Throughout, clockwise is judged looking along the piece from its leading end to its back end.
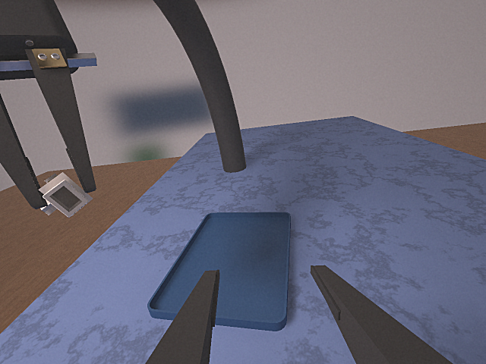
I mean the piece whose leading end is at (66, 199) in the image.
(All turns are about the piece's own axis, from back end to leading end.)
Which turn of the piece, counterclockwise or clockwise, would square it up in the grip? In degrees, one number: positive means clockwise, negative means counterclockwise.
24
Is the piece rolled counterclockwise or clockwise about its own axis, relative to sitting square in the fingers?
counterclockwise
